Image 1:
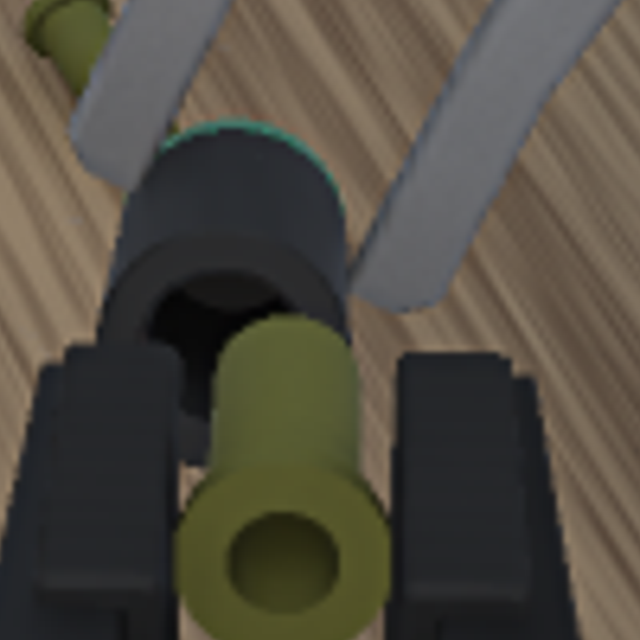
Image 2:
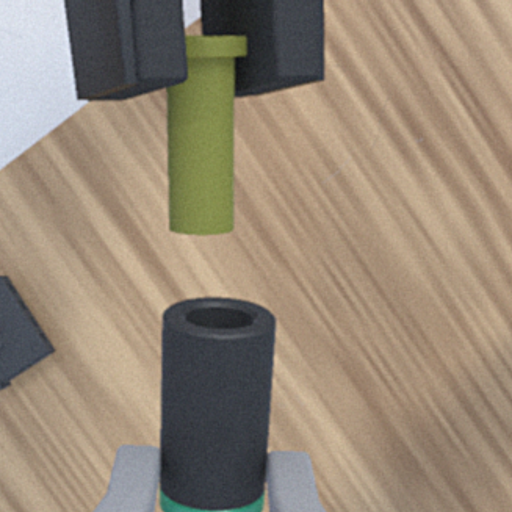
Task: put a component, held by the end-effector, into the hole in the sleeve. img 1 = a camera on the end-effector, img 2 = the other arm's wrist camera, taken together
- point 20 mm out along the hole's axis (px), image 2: (225, 168)
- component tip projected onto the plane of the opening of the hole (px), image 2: (198, 323)
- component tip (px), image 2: (201, 229)
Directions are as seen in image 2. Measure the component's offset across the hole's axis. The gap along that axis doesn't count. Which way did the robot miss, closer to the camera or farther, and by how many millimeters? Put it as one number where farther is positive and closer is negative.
-3.6 mm
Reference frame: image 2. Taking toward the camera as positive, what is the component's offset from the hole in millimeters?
3.6 mm
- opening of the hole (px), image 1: (222, 351)
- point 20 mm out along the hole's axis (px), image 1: (212, 456)
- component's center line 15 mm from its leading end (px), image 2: (200, 107)
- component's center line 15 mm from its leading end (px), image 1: (284, 494)
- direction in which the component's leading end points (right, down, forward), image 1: [0.01, -0.35, 0.94]
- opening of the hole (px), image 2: (219, 315)
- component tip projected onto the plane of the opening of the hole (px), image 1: (289, 319)
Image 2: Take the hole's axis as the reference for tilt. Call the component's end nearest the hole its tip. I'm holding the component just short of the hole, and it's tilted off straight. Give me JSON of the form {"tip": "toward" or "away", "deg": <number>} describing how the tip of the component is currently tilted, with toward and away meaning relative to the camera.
{"tip": "toward", "deg": 5}
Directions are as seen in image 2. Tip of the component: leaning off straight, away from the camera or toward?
Toward
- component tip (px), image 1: (287, 383)
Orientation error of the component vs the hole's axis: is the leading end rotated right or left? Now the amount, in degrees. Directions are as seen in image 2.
right, 2 degrees
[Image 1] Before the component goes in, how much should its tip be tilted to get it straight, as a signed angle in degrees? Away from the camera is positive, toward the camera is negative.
+6°
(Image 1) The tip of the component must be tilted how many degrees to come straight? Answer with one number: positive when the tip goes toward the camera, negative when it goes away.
-6°
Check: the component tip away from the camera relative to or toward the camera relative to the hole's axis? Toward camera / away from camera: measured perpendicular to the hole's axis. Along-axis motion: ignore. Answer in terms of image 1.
toward
